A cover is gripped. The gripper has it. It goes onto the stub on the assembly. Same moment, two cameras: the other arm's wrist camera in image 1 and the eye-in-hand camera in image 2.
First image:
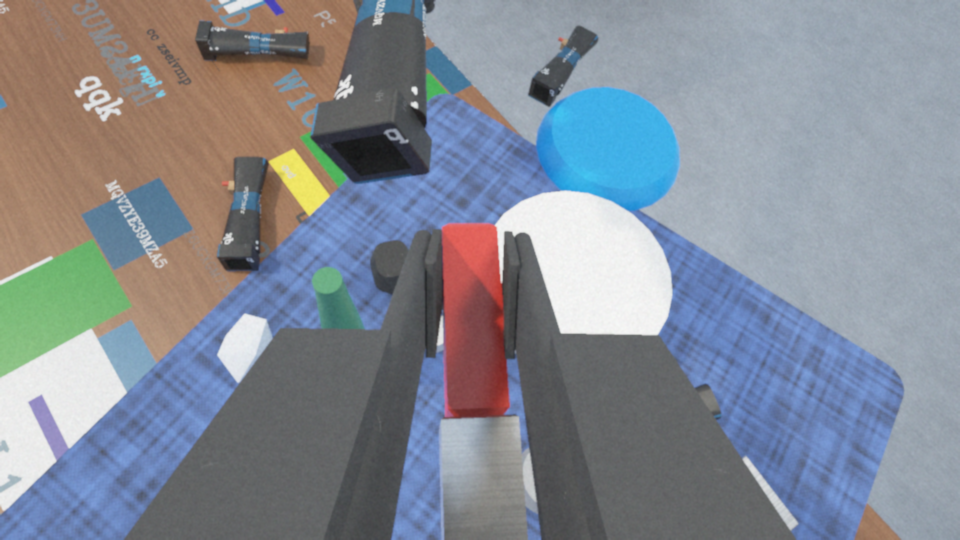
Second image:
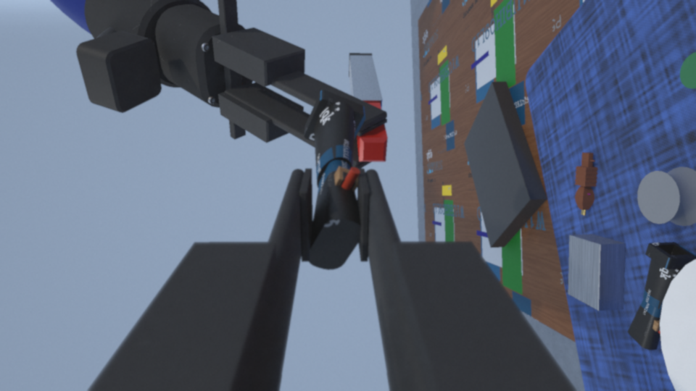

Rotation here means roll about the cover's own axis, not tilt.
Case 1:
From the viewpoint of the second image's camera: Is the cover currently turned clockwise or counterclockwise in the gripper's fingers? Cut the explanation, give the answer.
clockwise
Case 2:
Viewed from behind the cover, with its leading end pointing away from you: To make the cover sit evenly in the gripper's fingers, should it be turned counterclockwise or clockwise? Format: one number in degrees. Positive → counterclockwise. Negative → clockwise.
23.5
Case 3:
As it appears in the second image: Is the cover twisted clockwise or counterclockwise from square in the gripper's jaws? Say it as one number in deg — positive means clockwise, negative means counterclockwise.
23.5
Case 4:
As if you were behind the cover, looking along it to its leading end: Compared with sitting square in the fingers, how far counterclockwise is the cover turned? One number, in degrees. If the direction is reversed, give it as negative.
-23.5
